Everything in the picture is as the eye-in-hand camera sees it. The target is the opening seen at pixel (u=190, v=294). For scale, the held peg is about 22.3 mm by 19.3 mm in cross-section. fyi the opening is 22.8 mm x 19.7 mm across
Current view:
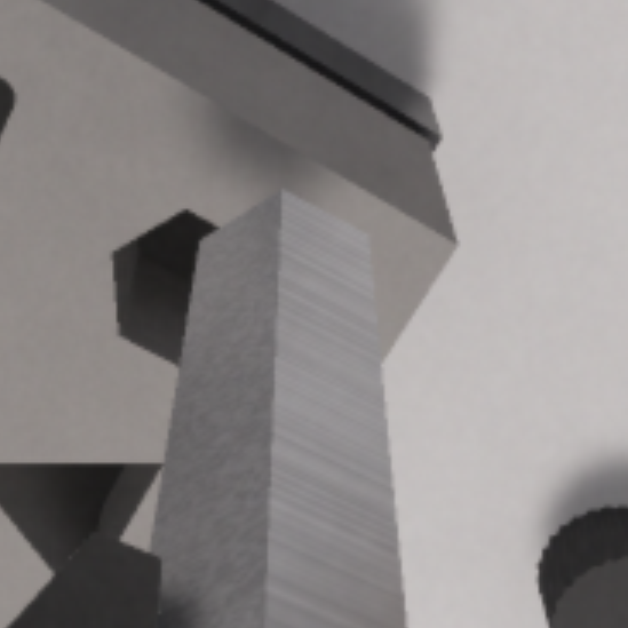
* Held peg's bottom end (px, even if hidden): (286, 280)
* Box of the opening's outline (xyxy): [112, 214, 265, 370]
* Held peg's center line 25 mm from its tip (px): (283, 373)
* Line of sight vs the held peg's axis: 22°
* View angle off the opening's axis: 21°
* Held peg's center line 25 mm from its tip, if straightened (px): (286, 368)
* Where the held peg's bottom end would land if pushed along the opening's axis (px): (286, 225)

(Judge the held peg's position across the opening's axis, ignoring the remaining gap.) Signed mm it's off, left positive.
-11.7 mm

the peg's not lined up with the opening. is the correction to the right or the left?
to the left

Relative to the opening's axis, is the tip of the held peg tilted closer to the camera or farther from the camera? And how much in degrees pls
1° closer

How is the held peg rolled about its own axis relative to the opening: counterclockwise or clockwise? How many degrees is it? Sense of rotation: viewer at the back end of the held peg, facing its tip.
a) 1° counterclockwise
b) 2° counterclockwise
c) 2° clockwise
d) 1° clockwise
b

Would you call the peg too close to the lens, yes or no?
Yes

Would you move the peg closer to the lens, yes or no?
No
